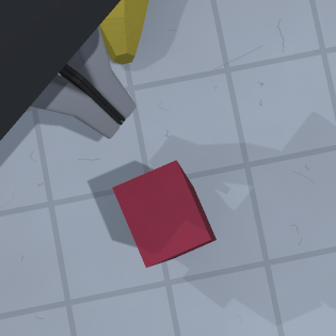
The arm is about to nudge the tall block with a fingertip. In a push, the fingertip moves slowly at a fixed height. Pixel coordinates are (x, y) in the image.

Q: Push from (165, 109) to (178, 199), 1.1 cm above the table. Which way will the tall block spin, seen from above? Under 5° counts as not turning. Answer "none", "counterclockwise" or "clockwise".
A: none
